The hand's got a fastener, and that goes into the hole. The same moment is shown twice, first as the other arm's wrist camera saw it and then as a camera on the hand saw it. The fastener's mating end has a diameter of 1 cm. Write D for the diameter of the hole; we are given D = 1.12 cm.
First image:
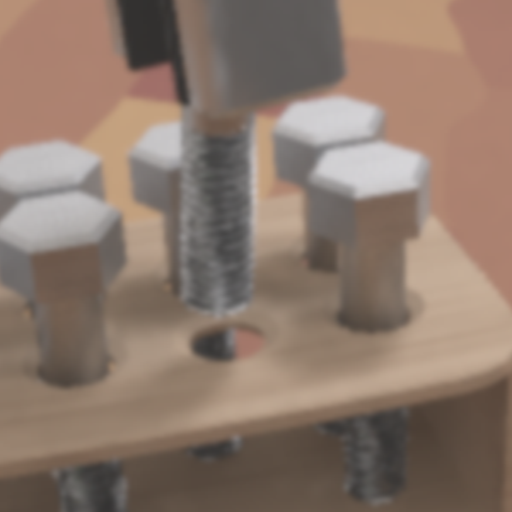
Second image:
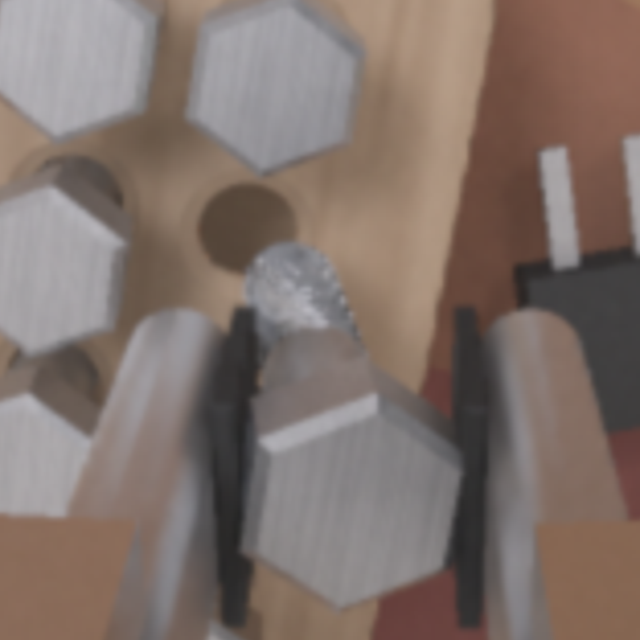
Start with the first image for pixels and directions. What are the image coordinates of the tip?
(217, 298)
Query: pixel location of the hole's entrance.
(226, 333)
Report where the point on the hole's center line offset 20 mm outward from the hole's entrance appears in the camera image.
(216, 206)
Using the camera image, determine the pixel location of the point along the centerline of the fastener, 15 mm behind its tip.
(218, 202)
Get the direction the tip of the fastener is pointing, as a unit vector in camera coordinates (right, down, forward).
[0.07, 0.89, 0.45]
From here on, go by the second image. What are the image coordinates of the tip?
(290, 285)
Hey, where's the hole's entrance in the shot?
(247, 235)
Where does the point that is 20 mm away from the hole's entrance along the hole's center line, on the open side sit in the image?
(241, 300)
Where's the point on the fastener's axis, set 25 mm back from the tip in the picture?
(314, 368)
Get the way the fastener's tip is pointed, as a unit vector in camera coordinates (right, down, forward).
[-0.15, -0.13, 0.98]
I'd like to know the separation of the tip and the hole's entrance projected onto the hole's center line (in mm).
9
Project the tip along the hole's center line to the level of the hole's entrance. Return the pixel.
(290, 257)
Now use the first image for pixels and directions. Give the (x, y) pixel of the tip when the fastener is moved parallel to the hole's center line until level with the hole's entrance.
(221, 353)
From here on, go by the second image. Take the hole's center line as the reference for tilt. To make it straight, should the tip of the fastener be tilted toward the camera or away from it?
The tip should be tilted 3° toward the camera.
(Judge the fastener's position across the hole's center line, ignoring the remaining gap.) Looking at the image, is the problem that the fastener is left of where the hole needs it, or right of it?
It's right of it.
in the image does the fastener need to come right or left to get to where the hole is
left
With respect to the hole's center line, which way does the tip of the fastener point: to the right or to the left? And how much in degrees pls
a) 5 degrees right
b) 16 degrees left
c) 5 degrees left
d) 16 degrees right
c
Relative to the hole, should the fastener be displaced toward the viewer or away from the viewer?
Toward the viewer
